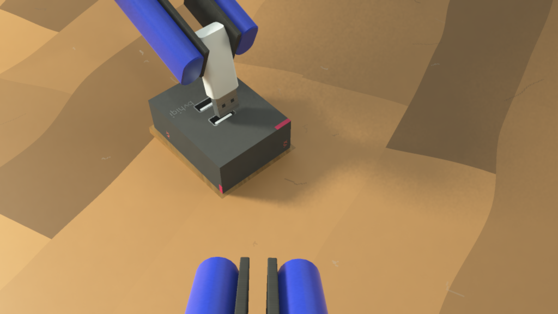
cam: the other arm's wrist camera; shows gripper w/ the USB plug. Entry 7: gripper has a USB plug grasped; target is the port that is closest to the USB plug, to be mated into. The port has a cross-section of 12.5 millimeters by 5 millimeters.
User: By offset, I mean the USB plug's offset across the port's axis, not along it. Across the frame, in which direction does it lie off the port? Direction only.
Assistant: right

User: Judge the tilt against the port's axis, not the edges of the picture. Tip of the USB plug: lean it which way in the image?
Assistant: Left

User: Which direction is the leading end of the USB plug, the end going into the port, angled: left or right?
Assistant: right

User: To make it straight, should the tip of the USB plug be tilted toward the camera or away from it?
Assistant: The tip should be tilted 9° away from the camera.

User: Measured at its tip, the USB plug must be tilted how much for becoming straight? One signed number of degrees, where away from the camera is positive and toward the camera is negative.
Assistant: +9°

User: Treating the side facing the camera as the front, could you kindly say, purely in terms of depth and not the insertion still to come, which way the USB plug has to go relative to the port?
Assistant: Toward the front

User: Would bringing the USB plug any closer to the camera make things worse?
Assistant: No
